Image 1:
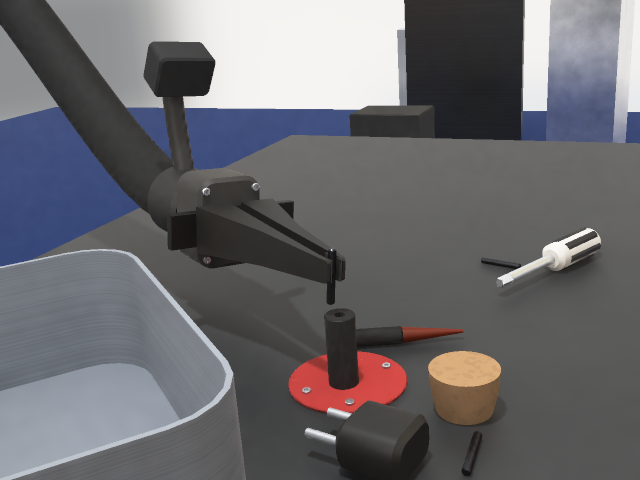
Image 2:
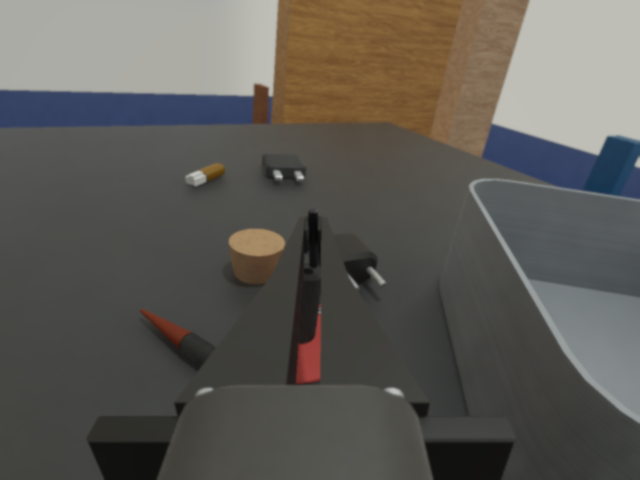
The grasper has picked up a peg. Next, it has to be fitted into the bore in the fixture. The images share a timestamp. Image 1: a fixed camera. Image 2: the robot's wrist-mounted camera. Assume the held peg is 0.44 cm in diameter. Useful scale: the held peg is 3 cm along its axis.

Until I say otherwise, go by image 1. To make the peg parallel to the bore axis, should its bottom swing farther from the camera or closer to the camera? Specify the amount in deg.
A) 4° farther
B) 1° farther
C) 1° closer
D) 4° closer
A
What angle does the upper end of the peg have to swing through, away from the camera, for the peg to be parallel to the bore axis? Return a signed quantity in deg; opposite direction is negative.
-4
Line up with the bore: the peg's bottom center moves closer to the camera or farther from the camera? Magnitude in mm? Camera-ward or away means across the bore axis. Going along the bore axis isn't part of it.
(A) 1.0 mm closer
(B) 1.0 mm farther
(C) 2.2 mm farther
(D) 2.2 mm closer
D
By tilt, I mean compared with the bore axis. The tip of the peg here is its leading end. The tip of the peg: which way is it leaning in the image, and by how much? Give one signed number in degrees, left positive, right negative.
5°
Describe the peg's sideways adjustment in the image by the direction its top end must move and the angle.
Left, 5°
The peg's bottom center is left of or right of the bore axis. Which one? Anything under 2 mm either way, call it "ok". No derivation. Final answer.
Left
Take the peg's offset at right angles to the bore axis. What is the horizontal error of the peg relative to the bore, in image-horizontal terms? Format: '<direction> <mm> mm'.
left 4.3 mm
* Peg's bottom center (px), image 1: (330, 303)
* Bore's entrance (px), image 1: (339, 314)
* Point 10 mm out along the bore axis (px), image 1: (338, 296)
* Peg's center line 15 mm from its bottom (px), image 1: (331, 276)
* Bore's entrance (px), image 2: (307, 270)
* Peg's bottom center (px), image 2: (313, 266)
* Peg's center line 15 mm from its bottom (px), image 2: (313, 238)
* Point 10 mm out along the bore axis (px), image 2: (310, 253)
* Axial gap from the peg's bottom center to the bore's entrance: 5.4 mm
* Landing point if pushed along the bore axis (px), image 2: (312, 276)
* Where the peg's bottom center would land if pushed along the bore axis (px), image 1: (331, 313)
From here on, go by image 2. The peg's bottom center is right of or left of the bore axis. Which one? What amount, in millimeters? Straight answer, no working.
2.5 mm right
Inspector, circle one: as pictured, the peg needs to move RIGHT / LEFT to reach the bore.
Left
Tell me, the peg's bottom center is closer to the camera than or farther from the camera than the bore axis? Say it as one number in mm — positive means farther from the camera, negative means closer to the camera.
-4.1
